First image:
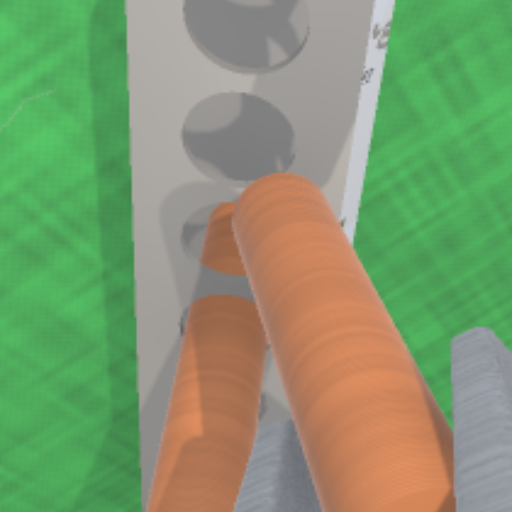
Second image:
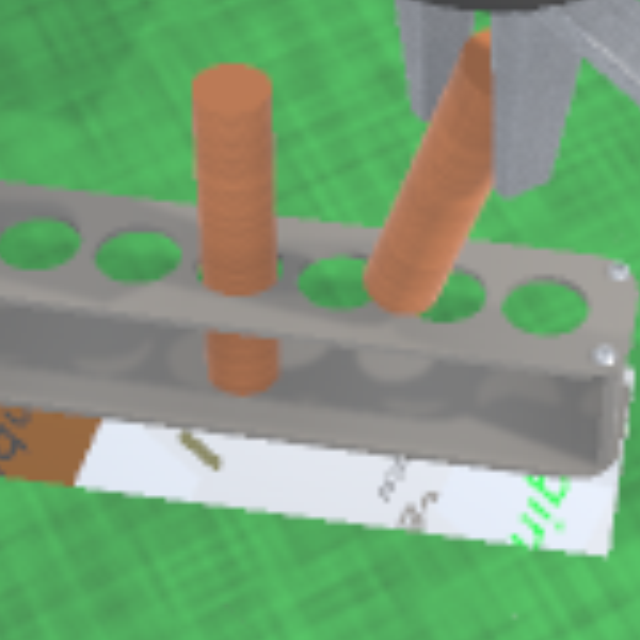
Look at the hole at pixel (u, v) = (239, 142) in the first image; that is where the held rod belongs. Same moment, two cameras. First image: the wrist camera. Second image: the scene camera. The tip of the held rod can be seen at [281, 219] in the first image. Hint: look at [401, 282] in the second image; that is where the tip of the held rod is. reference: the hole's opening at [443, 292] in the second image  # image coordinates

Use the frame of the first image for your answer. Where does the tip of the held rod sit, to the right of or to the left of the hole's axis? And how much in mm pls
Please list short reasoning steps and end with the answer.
Tip at [281, 219], hole at [239, 142]
Gap along the axis ≈ 10.6 mm
Pushed straight in, it lands at [285, 185]
Its miss has a component of 52.8 px to the right
Scale that way ≈ 5.3 px/mm
Offset = 52.8 / 5.3 = 10.0 mm
=> Right, 10.0 mm

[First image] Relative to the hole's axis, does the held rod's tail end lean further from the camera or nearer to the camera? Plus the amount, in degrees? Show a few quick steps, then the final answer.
Tip at [281, 219]
50 mm back along its center line: [340, 358]
If it were straight, that would be at [254, 425]
The difference has a component of 63.2 px nearer to the camera
At about 4.51 px/mm, that's 63.2 / 4.51 = 14.0 mm
Its tail end leans asin(14.0 / 50) = 16° that way, so its tip points further from the camera
=> Nearer, 16°

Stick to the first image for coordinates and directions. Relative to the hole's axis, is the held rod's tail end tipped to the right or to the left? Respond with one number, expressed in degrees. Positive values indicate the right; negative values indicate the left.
12

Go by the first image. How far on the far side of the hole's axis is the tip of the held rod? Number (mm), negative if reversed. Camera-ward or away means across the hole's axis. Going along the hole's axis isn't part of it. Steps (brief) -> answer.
The first image: tip at [281, 219], hole at [239, 142]
The second image: tip at [401, 282], hole at [443, 292]
Let g be the gap along the axis, d the offset away from the first image's camera, and s the offset to the right in the first image
s ≈ 10.0 mm
In the first image it looks 12.2 mm out along the axis: 0.57 g + 0.82 d - 0.04 s = 12.2
In the second image it looks -9.8 mm across the axis (right is positive): -0.98 d - 0.21 s = -9.8
Solving: g = 10.8 mm, d = 7.9 mm
=> 7.9
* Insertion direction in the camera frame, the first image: [0.00, -0.71, 0.70]
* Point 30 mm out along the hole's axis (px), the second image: [445, 199]
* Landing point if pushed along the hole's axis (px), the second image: [401, 314]

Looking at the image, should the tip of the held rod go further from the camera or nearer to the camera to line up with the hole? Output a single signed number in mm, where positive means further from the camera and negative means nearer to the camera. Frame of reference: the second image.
8.0

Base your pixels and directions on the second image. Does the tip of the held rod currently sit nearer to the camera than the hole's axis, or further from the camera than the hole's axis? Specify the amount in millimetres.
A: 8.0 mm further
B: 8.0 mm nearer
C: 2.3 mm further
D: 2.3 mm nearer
B
